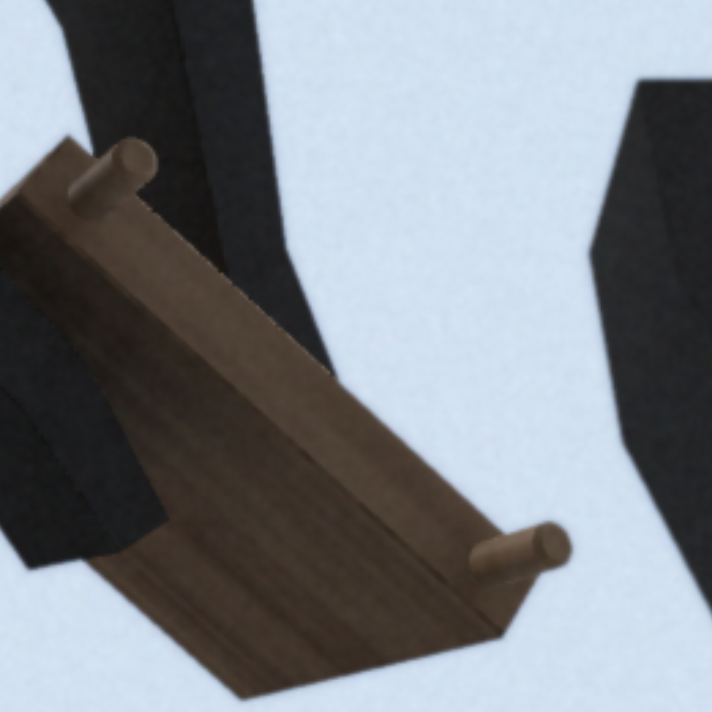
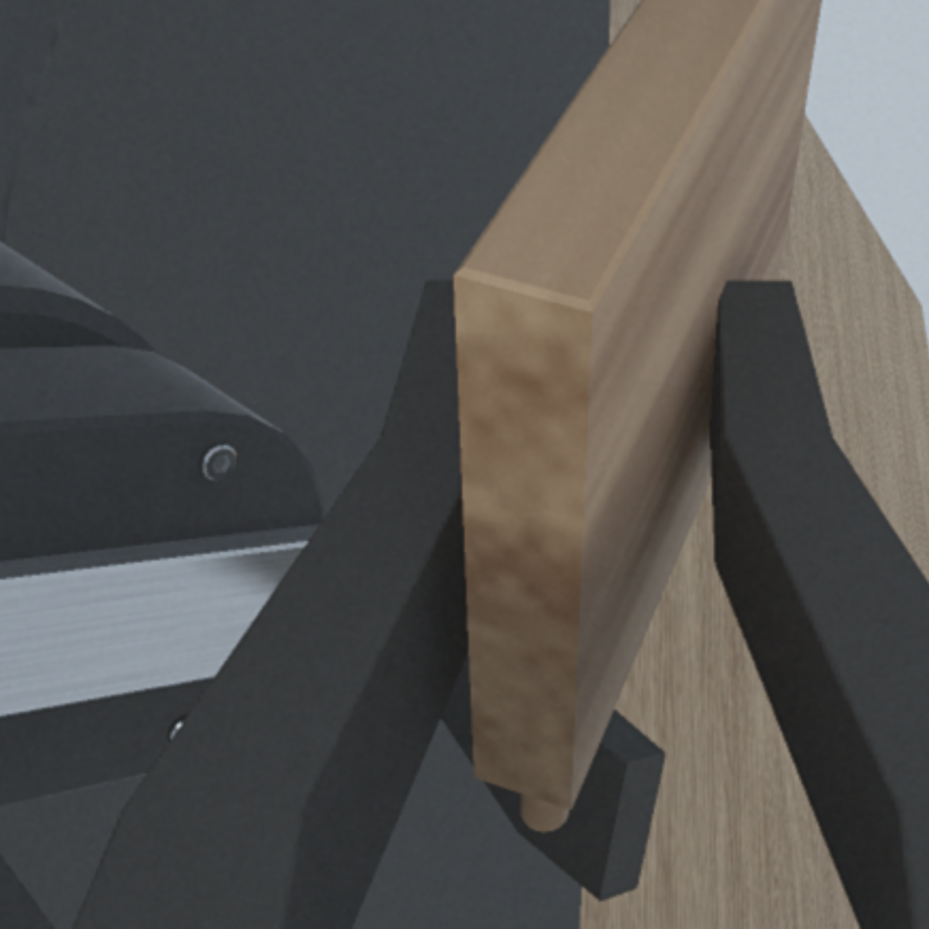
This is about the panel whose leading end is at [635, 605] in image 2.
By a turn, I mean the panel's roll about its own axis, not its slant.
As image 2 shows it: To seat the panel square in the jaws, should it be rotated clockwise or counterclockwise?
Counterclockwise
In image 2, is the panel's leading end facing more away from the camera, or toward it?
Away
